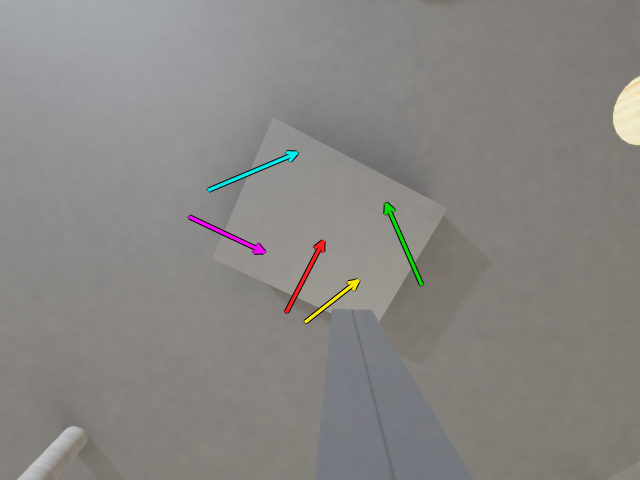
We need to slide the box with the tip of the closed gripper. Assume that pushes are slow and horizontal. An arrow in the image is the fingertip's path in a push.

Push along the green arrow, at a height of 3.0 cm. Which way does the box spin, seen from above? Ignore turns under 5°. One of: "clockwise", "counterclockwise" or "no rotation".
counterclockwise
